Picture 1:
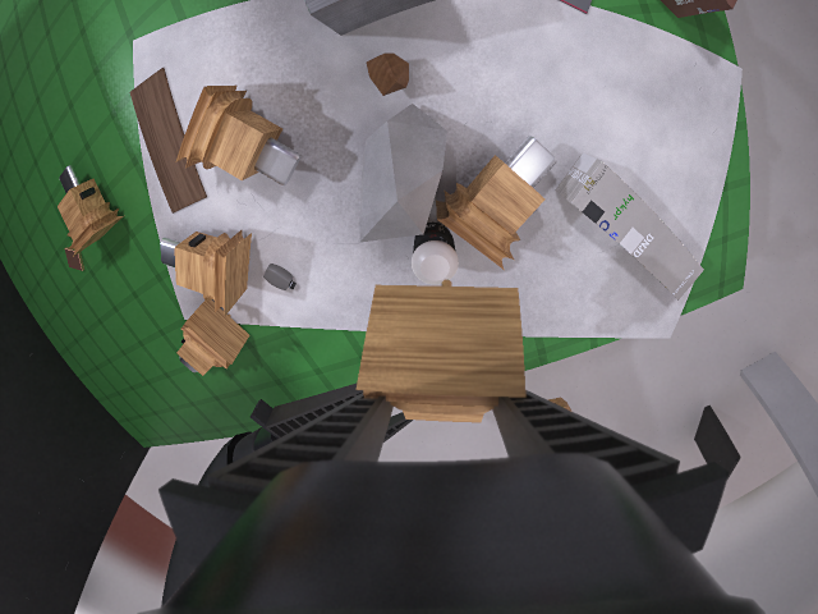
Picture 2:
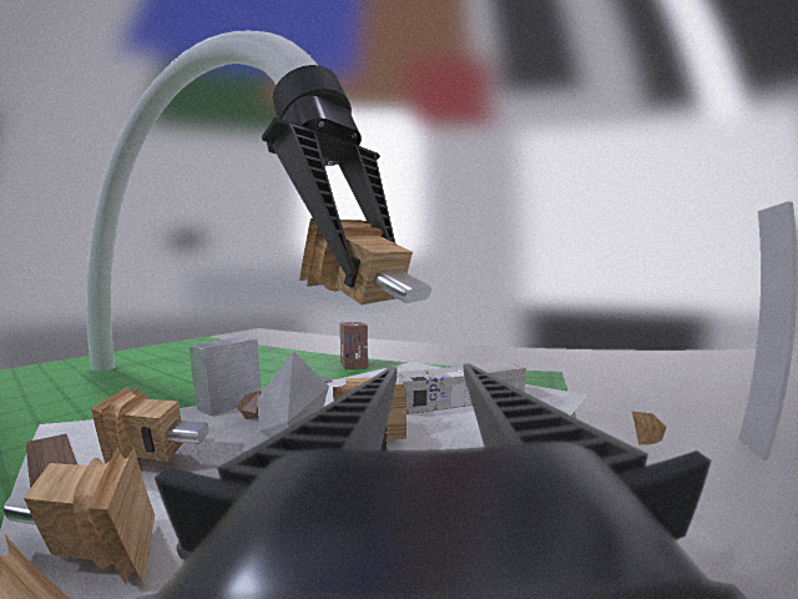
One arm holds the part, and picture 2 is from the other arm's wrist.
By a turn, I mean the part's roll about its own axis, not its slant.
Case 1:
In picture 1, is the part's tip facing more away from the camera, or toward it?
Away
